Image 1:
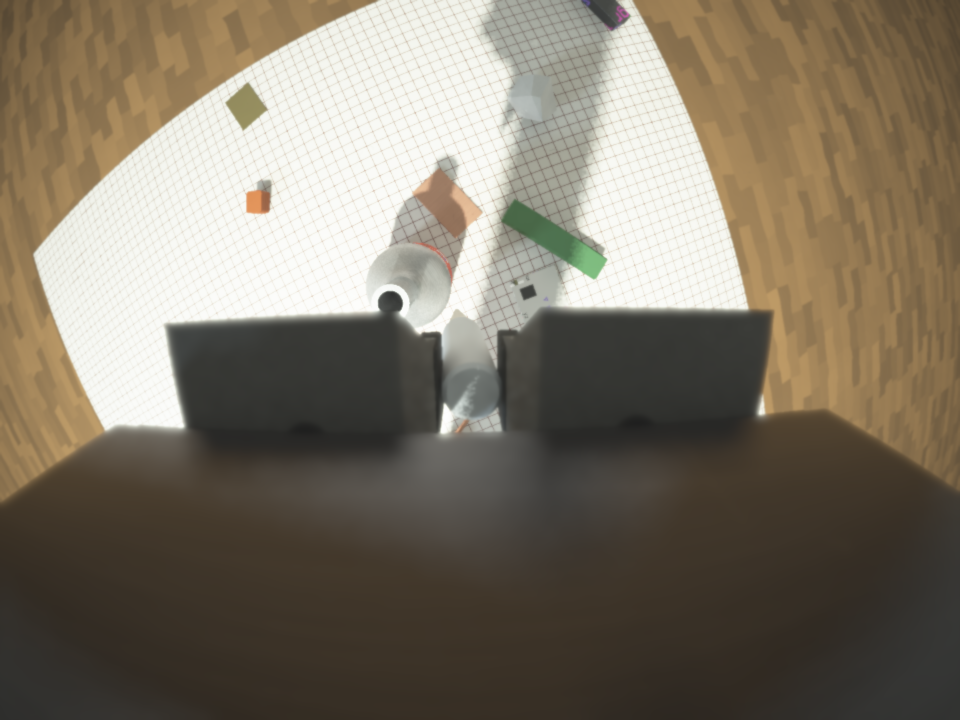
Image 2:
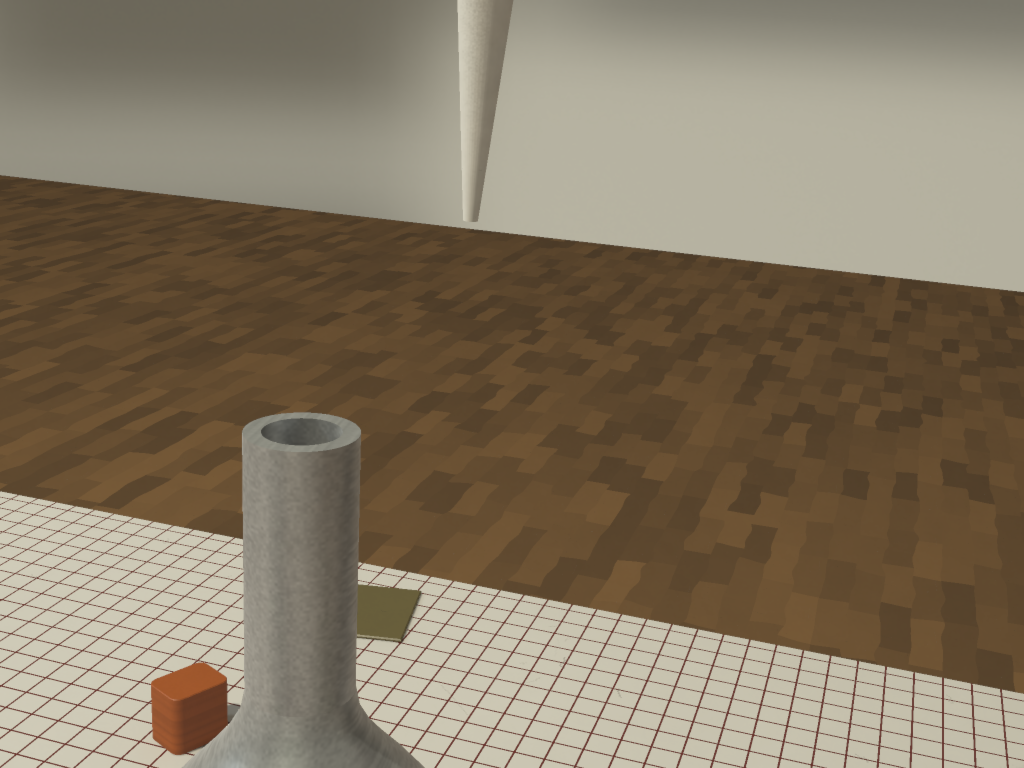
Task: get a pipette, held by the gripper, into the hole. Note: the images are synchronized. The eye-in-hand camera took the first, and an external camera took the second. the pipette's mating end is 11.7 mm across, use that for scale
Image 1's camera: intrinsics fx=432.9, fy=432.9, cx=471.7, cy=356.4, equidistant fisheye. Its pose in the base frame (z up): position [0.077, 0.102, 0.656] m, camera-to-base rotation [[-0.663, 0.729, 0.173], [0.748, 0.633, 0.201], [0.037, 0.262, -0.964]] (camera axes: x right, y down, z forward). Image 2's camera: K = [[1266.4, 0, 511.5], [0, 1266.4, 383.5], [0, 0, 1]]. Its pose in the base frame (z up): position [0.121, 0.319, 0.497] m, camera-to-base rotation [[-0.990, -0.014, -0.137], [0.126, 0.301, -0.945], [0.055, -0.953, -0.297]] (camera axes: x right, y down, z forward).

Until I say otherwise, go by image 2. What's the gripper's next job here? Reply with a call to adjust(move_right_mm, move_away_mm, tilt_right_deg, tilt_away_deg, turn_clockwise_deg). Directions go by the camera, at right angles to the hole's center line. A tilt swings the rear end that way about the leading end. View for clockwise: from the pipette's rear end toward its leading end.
adjust(-27.4, 25.4, -1, 1, 0)
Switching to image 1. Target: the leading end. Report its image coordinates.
(456, 310)
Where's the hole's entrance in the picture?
(390, 303)
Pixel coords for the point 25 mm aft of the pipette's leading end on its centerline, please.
(458, 320)
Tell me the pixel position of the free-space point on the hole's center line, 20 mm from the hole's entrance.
(384, 309)
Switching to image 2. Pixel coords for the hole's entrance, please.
(302, 431)
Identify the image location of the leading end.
(470, 220)
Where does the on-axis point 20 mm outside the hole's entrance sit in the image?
(302, 326)
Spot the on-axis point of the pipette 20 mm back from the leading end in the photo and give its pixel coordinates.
(479, 90)
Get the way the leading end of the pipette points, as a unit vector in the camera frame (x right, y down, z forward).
[-0.08, 0.95, 0.31]
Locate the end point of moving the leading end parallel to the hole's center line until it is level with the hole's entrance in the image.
(458, 485)
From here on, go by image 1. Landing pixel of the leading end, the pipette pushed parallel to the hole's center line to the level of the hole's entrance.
(456, 298)
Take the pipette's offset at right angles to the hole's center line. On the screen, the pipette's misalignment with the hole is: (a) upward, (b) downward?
(a) upward
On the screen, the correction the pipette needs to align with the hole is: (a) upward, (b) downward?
(b) downward
